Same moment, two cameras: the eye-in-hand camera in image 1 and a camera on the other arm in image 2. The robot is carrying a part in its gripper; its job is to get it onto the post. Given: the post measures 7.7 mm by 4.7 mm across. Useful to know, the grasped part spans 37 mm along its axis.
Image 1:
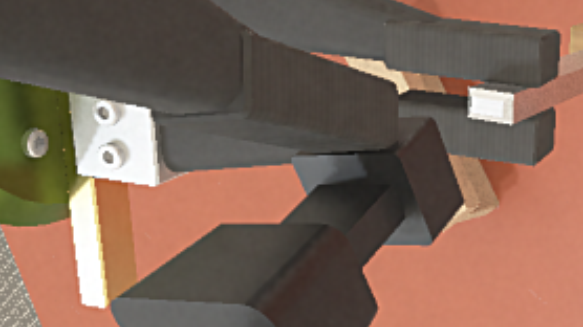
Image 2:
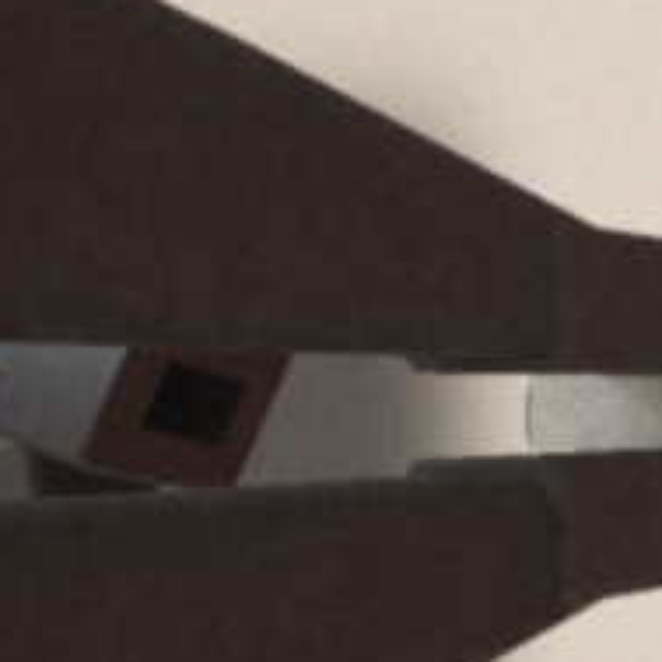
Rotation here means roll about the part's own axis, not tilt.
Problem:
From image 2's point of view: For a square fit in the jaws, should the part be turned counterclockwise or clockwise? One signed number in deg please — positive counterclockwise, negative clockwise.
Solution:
-2

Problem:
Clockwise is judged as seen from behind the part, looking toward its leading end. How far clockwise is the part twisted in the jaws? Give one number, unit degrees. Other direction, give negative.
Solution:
2

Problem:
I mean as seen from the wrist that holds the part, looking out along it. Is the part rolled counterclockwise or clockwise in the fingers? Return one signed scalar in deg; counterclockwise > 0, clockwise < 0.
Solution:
-2

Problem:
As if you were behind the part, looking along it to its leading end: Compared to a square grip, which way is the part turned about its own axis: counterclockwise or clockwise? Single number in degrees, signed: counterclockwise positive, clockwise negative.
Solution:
-2
